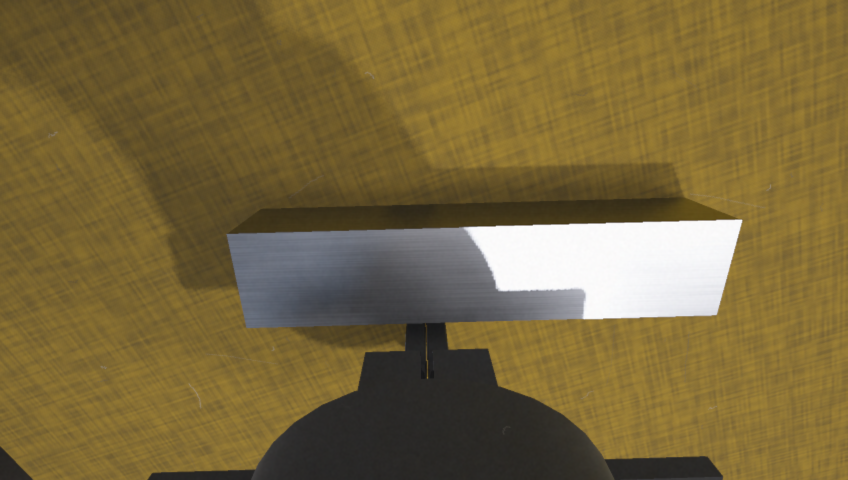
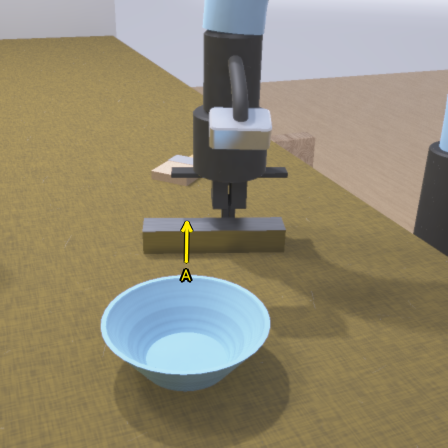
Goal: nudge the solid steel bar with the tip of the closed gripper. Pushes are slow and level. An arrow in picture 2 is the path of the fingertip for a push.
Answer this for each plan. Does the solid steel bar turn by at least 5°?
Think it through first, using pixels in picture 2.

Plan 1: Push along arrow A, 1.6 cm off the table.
Center of mass: (213, 235)
Path: (186, 261) to (186, 222)
Looking along the push, its line passes 2.9 cm left of the center of mass.
Pushing on the left turns it clockwise.
Answer: Yes
